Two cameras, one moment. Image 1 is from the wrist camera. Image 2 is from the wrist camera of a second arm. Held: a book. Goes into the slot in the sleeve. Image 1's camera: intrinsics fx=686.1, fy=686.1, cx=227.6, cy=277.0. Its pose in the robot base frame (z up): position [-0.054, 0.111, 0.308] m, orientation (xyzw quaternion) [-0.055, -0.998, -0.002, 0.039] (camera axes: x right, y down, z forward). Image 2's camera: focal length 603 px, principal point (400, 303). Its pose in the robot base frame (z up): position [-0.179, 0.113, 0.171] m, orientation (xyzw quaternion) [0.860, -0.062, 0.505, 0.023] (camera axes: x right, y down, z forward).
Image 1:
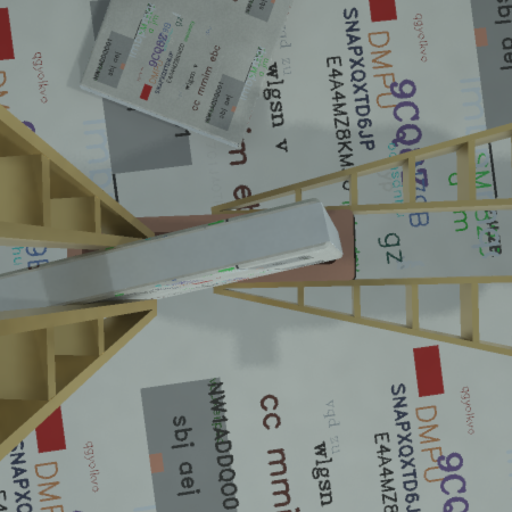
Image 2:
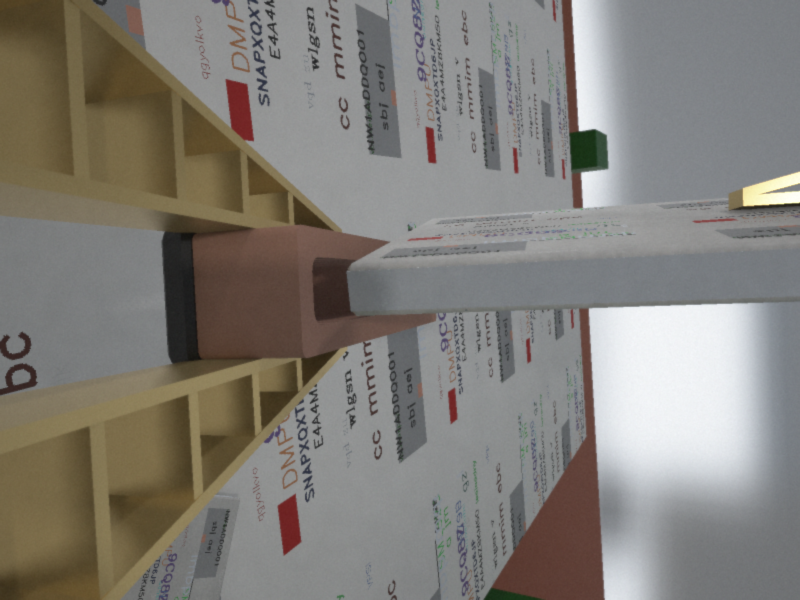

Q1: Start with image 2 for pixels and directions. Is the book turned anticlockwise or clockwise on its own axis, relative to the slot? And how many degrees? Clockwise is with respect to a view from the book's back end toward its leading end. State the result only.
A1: Anticlockwise, 11 deg

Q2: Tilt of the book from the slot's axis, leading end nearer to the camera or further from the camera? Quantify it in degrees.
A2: Nearer, 3 deg

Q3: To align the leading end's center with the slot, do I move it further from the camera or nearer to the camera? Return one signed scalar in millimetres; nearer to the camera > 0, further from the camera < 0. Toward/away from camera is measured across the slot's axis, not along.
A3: -2.7

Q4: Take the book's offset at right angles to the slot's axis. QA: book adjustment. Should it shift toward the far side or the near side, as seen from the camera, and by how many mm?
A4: Far side, 2.7 mm

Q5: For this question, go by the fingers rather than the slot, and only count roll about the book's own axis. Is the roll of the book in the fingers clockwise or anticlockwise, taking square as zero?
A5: Anticlockwise
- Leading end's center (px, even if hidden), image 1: (214, 272)
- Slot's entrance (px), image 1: (206, 249)
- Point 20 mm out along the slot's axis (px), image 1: (193, 246)
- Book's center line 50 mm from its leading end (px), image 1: (166, 272)
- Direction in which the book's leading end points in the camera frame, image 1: [0.19, -0.01, 0.98]
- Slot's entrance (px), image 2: (388, 287)
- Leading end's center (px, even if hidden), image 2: (402, 254)
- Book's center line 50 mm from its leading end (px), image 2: (653, 240)
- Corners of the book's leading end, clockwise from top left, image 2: (346, 268), (431, 220), (433, 247), (351, 313)
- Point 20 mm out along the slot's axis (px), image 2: (478, 283)
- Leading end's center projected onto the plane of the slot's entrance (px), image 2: (382, 255)
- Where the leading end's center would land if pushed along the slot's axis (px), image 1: (216, 271)

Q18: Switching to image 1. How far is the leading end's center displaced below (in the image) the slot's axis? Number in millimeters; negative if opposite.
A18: 6.8
